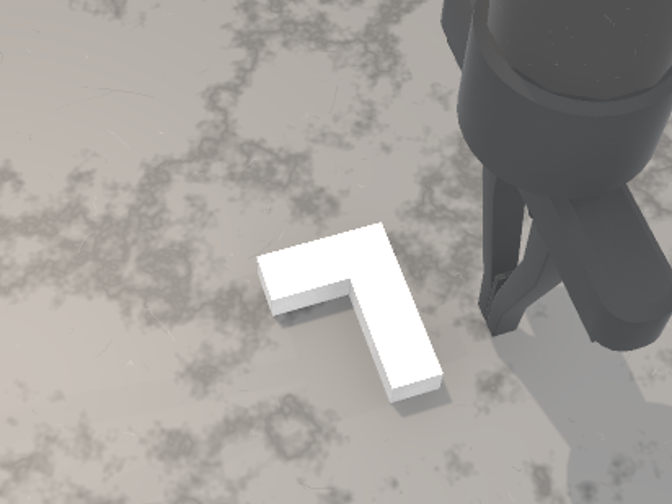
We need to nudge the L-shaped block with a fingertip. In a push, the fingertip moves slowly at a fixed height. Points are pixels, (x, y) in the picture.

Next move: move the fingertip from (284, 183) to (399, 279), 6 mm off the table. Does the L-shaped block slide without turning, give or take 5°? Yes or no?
No
